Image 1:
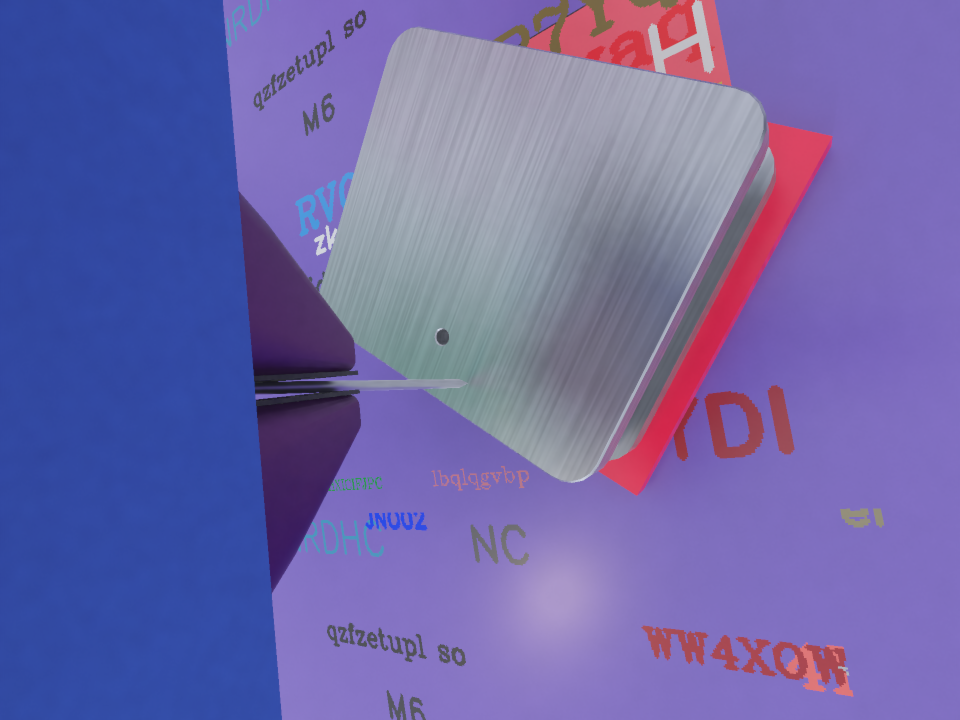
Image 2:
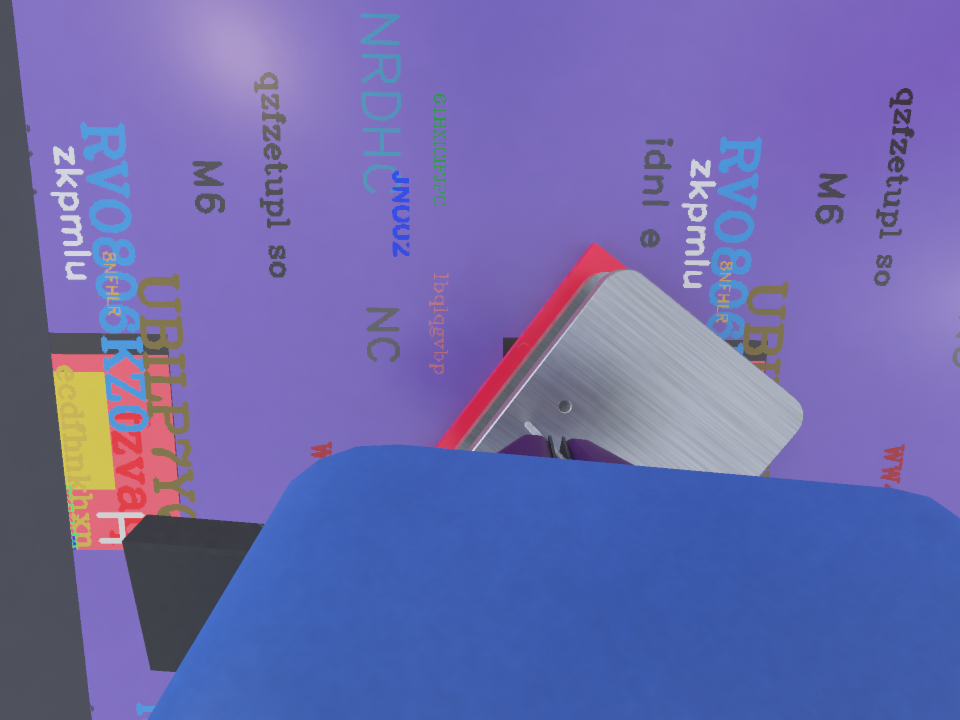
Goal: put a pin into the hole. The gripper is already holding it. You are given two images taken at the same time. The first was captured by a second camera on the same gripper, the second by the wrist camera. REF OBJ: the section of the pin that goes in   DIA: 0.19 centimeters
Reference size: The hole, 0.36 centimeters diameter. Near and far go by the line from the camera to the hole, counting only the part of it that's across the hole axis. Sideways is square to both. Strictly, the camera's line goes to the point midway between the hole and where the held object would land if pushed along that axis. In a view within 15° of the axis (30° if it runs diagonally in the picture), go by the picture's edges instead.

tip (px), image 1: (466, 383)
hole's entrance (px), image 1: (441, 337)
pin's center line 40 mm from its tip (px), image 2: (558, 457)
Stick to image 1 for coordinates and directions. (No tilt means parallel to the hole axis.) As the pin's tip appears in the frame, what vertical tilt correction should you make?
Tip tilted up
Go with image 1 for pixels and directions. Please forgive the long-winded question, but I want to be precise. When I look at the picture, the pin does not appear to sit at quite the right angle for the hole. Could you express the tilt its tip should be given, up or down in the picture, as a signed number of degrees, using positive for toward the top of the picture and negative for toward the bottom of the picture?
+3°
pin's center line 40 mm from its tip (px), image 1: (302, 387)
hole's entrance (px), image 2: (564, 406)
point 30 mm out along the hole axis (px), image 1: (336, 335)
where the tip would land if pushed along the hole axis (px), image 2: (525, 422)
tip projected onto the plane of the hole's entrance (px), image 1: (467, 383)
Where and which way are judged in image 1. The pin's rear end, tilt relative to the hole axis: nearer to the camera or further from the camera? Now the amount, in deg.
further, 5 degrees
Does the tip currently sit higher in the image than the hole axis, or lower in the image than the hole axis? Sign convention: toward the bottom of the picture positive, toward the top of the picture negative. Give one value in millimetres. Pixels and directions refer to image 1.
10.6
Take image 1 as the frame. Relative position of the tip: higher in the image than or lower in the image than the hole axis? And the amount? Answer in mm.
lower, 10.6 mm
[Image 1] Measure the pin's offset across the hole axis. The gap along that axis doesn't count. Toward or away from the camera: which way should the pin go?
Away from the camera
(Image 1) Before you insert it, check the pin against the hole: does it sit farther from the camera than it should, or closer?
Closer
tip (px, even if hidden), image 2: (526, 422)
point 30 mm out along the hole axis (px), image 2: (588, 435)
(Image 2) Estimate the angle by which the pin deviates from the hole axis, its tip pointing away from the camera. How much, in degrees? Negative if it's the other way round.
2
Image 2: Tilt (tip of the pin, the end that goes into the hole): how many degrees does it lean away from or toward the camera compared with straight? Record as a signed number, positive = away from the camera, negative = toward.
2°
